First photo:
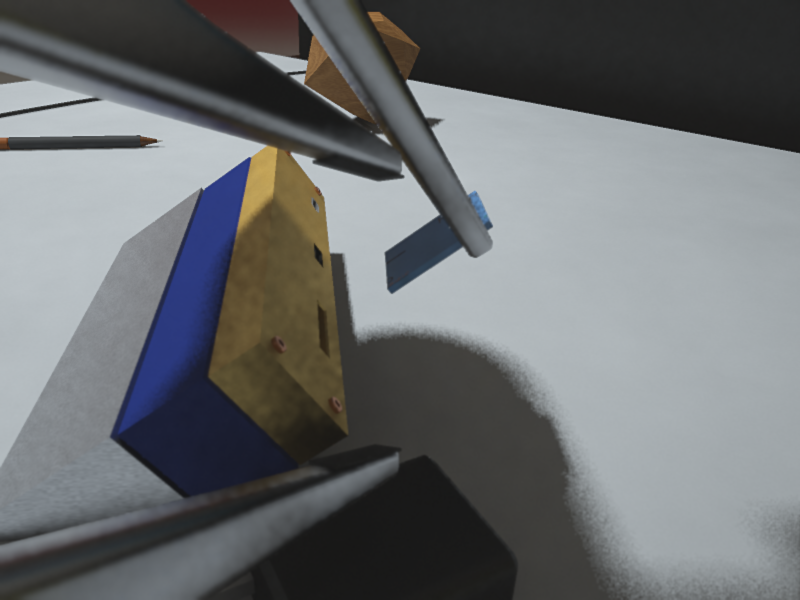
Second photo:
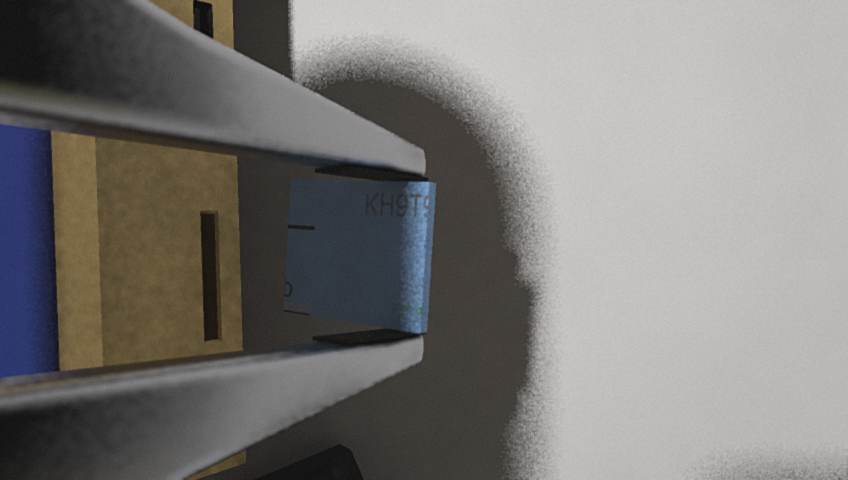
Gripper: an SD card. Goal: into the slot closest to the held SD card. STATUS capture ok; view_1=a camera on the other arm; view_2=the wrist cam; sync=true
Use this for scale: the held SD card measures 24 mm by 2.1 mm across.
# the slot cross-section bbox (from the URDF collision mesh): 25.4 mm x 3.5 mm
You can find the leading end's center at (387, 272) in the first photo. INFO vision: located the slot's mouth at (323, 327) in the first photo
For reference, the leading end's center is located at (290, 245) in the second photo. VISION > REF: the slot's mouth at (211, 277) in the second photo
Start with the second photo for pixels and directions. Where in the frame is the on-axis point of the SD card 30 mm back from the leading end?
(418, 257)

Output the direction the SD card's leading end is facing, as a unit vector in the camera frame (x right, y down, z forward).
[-0.78, -0.06, 0.62]

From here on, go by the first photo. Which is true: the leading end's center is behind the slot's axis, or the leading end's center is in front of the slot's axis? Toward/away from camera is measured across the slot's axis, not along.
Behind

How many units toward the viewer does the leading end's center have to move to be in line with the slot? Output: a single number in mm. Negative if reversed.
6

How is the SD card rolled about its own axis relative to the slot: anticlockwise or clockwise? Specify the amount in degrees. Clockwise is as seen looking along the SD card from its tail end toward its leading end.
Clockwise, 3 deg

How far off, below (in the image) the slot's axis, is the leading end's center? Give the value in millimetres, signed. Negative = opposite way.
-3

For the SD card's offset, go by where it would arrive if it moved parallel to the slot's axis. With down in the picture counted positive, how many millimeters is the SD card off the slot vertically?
-3 mm

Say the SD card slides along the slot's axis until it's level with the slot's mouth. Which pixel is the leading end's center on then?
(321, 315)

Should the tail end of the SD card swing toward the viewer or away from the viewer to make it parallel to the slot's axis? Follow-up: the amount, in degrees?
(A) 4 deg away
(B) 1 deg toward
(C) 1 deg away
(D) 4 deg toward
A

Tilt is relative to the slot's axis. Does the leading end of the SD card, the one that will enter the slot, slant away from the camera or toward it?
away

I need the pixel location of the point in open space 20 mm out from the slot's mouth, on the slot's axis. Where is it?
(382, 288)

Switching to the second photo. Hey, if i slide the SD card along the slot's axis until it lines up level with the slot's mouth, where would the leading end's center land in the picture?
(209, 244)

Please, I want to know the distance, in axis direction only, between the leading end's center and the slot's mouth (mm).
23 mm

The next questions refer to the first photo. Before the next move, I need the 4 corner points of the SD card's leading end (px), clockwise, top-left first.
(384, 252), (388, 257), (391, 294), (386, 289)

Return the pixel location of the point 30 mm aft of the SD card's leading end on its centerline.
(477, 211)

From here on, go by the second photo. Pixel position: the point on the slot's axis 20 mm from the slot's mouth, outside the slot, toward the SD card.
(282, 279)

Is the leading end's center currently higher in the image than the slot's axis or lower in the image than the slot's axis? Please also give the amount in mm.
Higher, 6 mm

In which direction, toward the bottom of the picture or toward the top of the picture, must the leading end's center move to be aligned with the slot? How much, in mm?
Down, 6 mm
